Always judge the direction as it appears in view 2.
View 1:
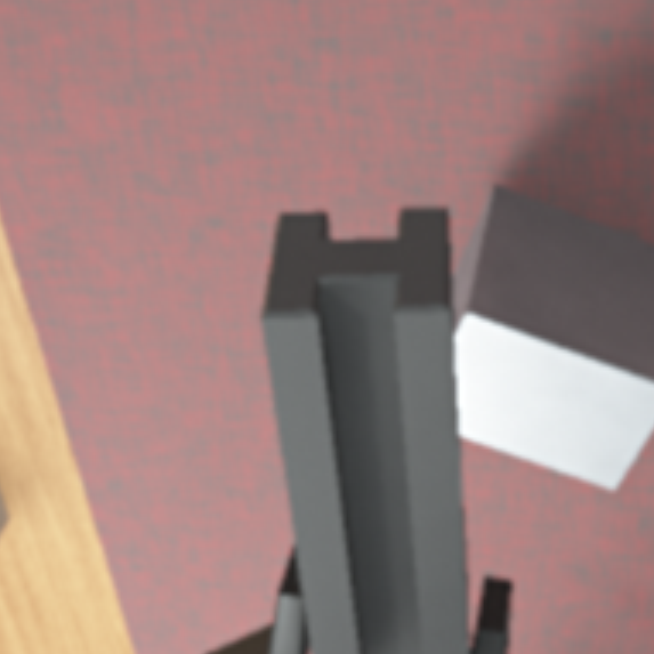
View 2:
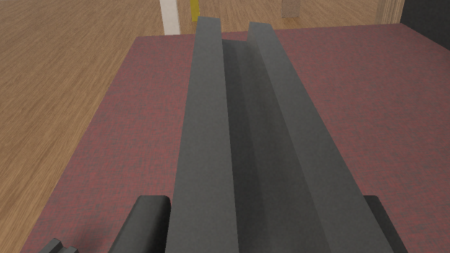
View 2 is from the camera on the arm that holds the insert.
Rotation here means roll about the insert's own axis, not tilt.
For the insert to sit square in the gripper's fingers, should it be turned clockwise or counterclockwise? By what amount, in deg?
counterclockwise, 9°
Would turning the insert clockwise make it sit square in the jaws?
no
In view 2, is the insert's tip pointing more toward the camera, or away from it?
away
